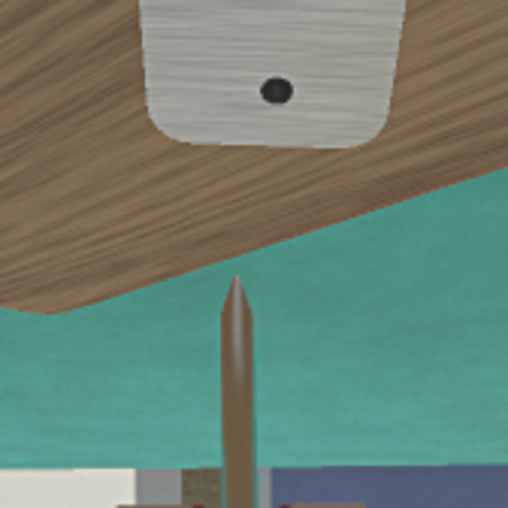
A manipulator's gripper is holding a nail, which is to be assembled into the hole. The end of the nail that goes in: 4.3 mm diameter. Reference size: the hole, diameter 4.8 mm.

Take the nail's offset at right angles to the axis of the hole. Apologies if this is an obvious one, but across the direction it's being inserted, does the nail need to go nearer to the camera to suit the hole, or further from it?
nearer
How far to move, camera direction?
2.2 mm toward the camera.
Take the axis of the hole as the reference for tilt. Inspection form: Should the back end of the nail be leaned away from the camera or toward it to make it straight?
The back end should be leaned 5° toward the camera.
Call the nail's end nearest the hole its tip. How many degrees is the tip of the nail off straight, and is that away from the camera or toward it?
5°, toward the camera
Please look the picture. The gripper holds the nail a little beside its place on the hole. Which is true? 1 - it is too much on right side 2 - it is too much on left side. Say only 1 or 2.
2
